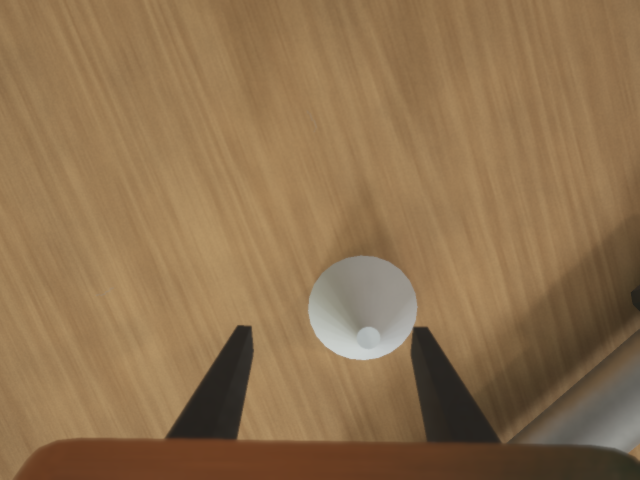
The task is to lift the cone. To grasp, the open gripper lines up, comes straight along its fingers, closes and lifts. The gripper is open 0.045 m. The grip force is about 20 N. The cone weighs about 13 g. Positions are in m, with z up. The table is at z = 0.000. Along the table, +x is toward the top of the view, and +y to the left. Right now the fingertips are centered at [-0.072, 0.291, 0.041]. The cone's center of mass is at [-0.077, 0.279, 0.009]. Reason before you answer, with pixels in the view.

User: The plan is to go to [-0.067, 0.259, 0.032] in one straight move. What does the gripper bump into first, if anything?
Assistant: Path of the gripper's tip: [331, 339] to [437, 311]
Height above the table: 0.041 m to 0.032 m
Nothing is in the way.
Answer: Nothing
